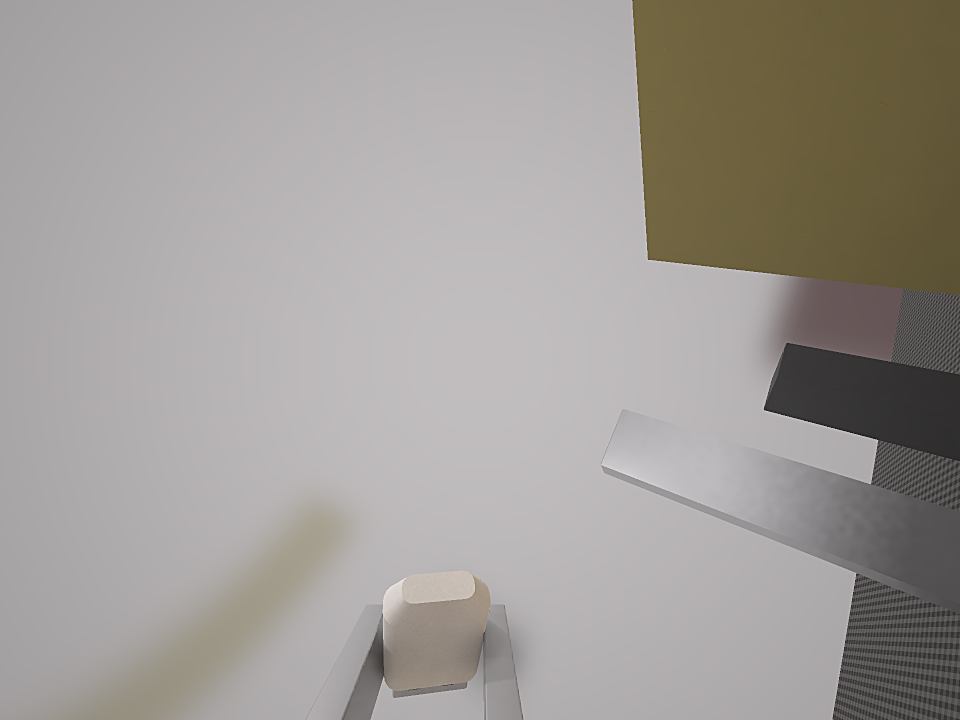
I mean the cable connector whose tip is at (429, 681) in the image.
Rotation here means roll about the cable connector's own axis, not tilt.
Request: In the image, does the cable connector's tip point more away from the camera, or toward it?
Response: Away
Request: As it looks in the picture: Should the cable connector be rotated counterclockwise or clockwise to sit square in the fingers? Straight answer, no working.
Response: Clockwise
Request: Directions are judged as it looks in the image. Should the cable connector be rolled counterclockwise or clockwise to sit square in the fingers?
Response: Clockwise
